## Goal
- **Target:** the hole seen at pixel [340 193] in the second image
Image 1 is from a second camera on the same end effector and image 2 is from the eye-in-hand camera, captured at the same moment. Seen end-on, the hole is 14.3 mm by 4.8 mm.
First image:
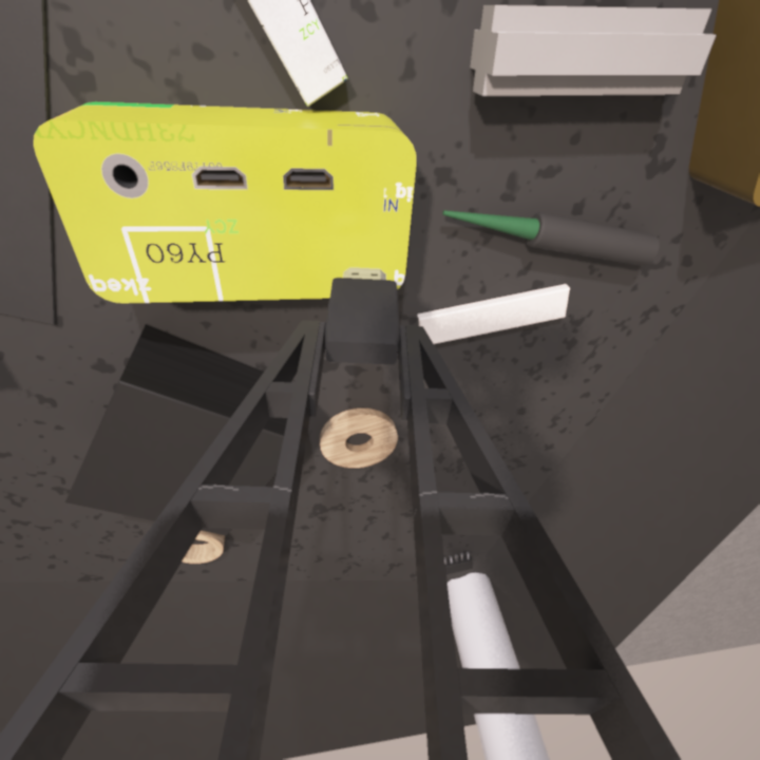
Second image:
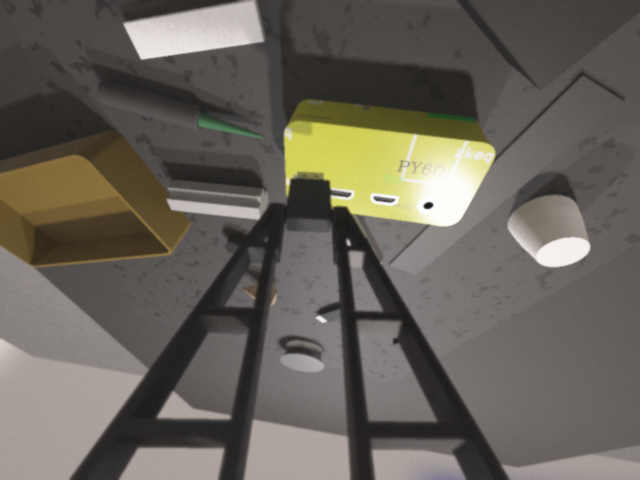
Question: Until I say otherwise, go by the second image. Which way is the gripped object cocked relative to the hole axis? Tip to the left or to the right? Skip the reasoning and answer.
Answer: left
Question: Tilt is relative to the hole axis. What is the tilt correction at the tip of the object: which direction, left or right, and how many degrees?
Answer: Right, 8°
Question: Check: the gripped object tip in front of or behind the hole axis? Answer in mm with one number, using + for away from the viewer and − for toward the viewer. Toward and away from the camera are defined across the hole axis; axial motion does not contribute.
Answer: -22
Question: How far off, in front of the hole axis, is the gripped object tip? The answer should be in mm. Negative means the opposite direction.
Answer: 22
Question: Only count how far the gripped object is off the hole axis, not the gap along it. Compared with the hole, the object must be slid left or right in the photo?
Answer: Right
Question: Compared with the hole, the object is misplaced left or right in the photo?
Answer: Left
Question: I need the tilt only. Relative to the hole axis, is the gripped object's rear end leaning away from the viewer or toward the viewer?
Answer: toward
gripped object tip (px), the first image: x=364, y=273
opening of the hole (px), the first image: x=308, y=179
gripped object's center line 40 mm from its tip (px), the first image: x=361, y=350
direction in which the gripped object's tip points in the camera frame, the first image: [0.00, -0.68, 0.73]
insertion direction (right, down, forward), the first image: [-0.15, -0.64, 0.76]
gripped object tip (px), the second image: x=310, y=175
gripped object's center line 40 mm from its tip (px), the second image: x=308, y=224
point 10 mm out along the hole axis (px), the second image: x=338, y=203
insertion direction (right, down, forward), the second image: [0.14, -0.71, 0.69]
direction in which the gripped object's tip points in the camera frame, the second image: [0.00, -0.68, 0.73]
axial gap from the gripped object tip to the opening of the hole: 20 mm
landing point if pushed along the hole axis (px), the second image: x=316, y=156
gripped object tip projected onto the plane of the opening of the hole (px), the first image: x=358, y=249
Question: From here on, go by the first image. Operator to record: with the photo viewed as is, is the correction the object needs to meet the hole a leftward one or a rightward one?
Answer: Leftward
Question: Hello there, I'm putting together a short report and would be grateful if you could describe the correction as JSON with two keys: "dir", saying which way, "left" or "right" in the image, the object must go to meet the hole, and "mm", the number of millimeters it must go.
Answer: {"dir": "left", "mm": 12}
